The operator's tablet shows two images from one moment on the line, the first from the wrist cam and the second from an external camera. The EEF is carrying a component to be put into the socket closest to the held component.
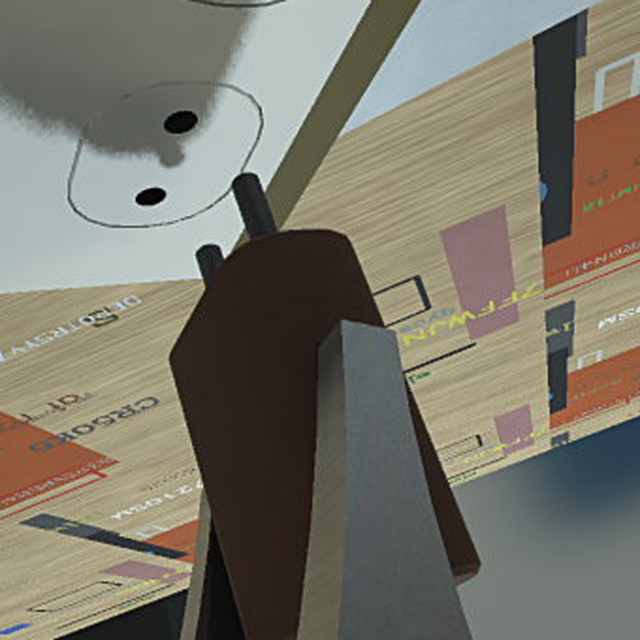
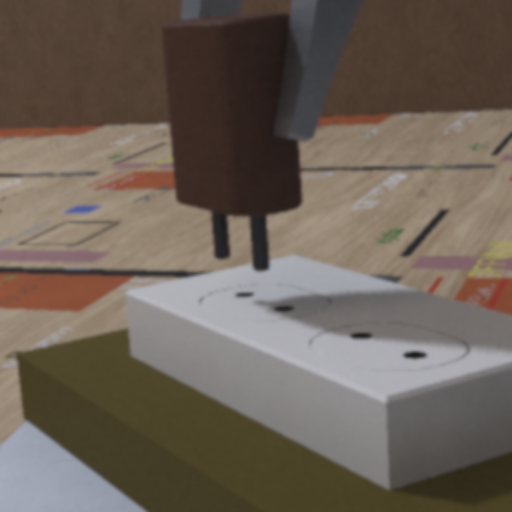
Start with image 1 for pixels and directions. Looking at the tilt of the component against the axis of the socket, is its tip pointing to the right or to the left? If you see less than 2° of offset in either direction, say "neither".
neither
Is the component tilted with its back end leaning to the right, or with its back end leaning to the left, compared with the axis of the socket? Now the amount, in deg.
0°
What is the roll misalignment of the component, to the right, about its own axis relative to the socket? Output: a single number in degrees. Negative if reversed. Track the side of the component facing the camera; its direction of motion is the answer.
0
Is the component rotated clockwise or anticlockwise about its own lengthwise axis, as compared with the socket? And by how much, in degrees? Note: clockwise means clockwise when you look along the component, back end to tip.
0°
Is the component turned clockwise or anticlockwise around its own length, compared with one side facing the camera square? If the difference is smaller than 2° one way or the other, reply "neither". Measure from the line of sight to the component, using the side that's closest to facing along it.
Clockwise
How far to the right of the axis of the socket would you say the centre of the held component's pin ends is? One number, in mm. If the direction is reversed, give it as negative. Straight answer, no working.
+6.4
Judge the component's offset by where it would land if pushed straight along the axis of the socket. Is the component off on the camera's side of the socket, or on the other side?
the other side
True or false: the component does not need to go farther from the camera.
True
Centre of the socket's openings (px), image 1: [165, 161]
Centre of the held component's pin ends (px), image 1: [224, 215]
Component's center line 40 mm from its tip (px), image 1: [303, 451]
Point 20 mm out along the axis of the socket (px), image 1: [196, 265]
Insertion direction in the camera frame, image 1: [-0.30, -0.85, 0.44]
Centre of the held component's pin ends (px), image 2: [241, 263]
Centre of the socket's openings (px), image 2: [263, 301]
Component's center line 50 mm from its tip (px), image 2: [227, 71]
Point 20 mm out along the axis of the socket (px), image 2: [259, 228]
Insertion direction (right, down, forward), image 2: [0.10, 0.97, 0.23]
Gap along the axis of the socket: 11.8 mm
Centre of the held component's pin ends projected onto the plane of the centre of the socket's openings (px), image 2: [244, 307]
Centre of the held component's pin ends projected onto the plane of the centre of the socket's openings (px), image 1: [205, 157]
